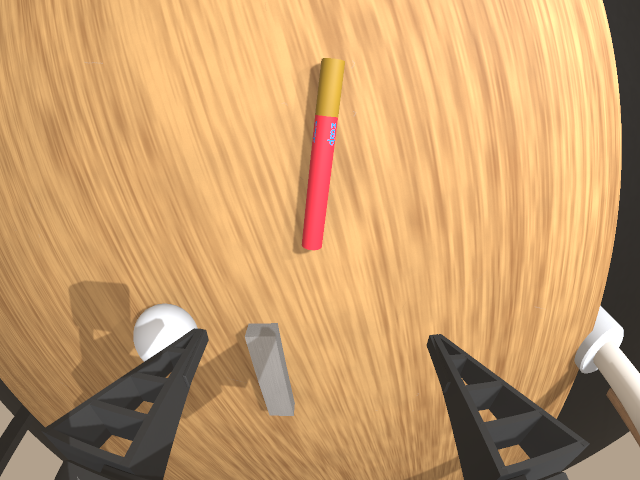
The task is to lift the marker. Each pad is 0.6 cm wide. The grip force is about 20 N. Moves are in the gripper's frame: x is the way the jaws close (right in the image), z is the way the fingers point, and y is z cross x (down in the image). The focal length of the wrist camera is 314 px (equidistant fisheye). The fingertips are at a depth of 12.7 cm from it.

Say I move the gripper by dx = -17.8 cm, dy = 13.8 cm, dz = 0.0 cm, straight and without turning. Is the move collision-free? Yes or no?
Yes

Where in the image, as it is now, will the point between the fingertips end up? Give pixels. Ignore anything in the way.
(103, 433)
